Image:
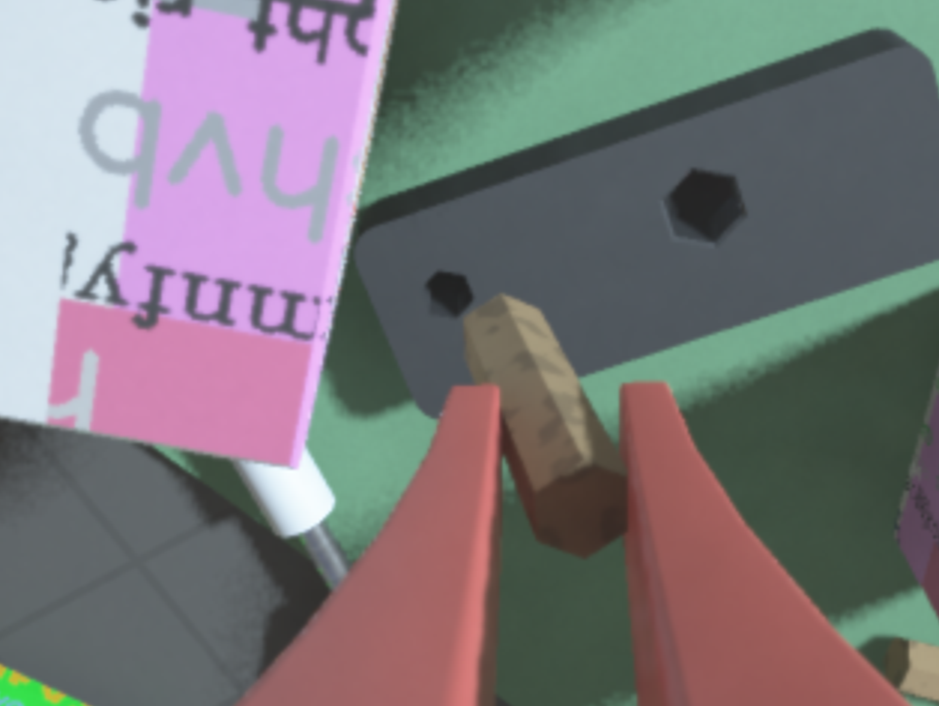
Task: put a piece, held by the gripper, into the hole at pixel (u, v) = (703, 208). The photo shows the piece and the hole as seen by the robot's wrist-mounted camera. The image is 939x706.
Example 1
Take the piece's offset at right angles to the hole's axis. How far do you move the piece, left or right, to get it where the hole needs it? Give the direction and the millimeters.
22.2 mm right
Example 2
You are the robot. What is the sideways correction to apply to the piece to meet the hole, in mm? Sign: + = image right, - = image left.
+22.2 mm
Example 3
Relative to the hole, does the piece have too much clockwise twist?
Yes.
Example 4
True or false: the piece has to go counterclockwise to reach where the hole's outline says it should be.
True.
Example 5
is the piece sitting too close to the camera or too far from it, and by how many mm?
too close to the camera, 6.4 mm
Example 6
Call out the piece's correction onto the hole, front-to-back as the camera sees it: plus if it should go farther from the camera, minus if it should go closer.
+6.4 mm
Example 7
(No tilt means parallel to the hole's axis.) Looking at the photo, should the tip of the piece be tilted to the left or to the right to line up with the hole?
To the right.
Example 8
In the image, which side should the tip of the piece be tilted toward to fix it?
Right
